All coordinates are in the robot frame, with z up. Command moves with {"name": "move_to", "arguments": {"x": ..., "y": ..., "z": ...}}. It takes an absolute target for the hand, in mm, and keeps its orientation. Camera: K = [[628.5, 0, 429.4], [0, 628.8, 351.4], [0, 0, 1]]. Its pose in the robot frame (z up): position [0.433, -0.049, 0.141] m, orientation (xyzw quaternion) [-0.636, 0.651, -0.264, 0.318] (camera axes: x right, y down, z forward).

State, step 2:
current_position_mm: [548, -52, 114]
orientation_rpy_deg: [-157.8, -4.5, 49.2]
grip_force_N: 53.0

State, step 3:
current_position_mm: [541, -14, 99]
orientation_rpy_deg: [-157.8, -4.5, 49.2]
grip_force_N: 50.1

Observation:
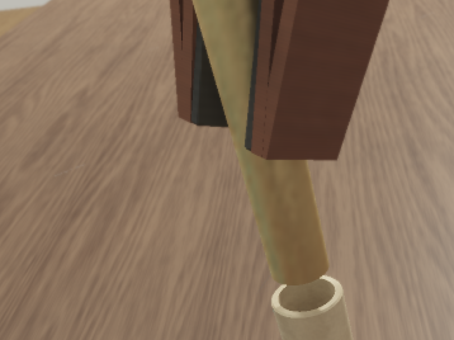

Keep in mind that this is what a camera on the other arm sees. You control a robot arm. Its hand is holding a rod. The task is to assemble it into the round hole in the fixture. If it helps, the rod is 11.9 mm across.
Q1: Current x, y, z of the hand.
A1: [541, -14, 99]
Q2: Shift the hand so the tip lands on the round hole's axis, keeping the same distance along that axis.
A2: {"name": "move_to", "arguments": {"x": 541, "y": -14, "z": 99}}
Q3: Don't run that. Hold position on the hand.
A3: {"name": "move_to", "arguments": {"x": 541, "y": -14, "z": 99}}
